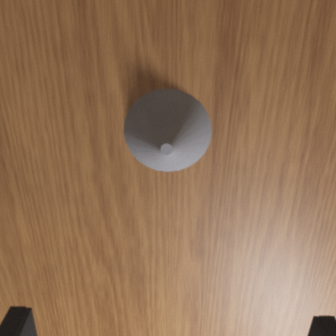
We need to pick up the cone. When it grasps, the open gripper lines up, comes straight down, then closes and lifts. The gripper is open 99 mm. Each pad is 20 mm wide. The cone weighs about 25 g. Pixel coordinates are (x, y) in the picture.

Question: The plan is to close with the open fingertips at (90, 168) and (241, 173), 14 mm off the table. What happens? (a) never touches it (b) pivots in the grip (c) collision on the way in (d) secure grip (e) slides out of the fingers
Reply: e
